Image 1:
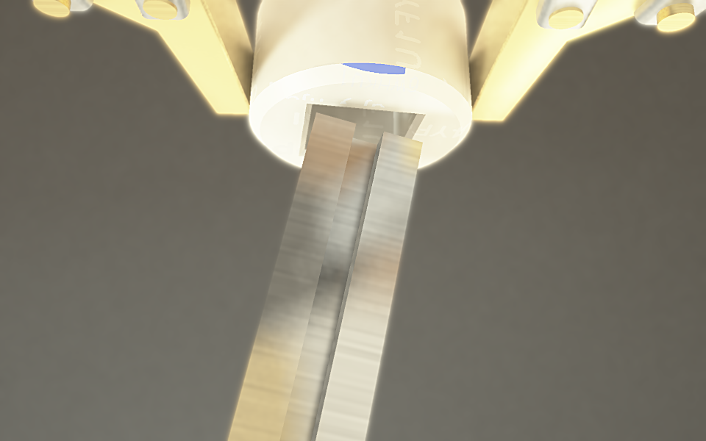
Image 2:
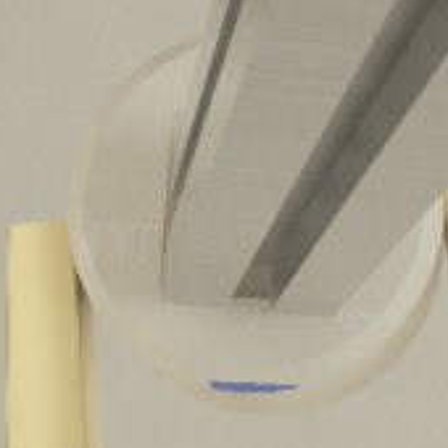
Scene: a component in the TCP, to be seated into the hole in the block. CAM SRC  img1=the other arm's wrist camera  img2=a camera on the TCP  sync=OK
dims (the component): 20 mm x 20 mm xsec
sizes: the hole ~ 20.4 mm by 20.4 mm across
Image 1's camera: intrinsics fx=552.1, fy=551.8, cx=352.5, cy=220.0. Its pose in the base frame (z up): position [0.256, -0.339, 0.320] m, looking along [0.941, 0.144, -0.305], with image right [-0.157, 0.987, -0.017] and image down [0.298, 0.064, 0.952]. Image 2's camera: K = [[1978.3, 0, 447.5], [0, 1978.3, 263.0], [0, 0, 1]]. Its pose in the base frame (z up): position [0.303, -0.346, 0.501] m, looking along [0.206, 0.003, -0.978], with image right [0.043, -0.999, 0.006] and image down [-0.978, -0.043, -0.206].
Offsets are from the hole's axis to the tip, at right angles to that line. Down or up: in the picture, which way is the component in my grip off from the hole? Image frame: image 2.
down
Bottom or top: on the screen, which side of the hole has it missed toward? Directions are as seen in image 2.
bottom
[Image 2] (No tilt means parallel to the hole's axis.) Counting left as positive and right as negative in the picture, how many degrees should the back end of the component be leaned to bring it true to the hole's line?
11.5°
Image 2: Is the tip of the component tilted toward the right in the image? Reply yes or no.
no
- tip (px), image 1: (359, 150)
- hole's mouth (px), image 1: (357, 136)
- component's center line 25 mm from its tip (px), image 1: (331, 271)
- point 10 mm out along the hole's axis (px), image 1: (356, 181)
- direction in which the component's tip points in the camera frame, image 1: [0.21, -0.92, 0.33]
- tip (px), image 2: (253, 226)
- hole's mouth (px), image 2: (259, 205)
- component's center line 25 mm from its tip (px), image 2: (279, 177)
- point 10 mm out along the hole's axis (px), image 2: (251, 186)
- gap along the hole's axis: 4.9 mm
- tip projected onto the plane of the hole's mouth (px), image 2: (257, 235)
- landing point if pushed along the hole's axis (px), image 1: (360, 128)
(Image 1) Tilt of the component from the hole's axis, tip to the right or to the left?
right
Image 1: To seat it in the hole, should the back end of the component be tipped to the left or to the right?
right
